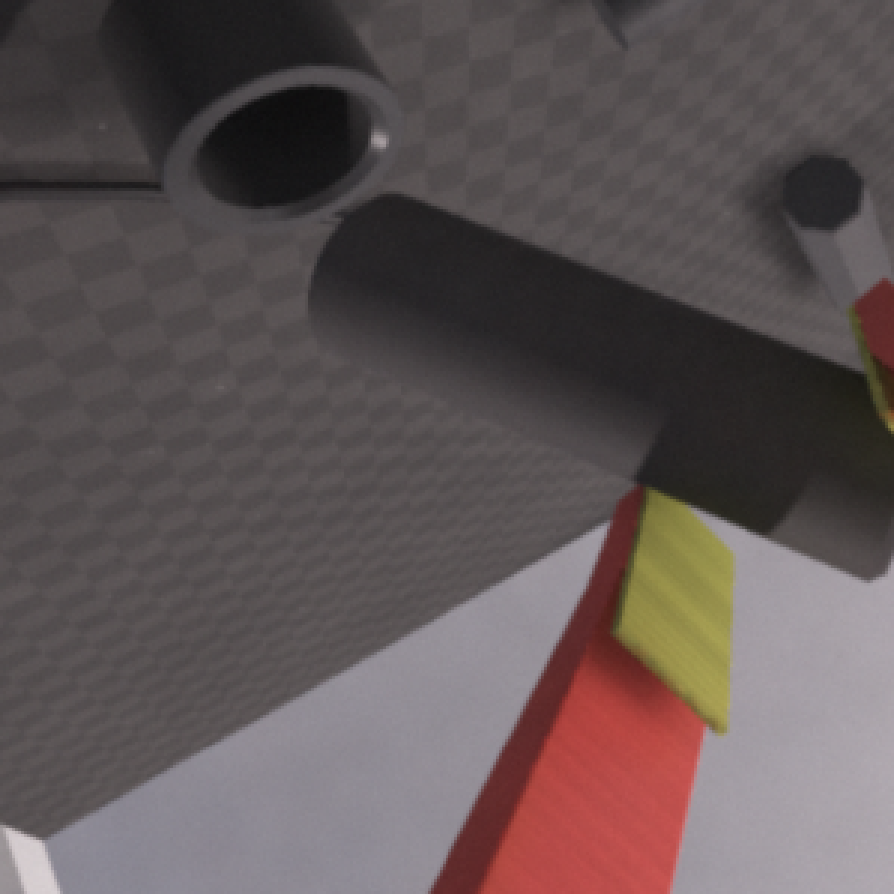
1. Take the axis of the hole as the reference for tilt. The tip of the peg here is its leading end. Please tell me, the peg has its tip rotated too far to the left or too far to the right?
Too far to the left.
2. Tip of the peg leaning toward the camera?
No
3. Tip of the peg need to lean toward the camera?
Yes
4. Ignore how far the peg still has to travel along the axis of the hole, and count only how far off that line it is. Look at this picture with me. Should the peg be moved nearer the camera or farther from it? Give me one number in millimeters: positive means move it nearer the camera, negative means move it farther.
-5 mm
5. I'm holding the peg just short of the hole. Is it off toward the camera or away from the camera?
It's off toward the camera.
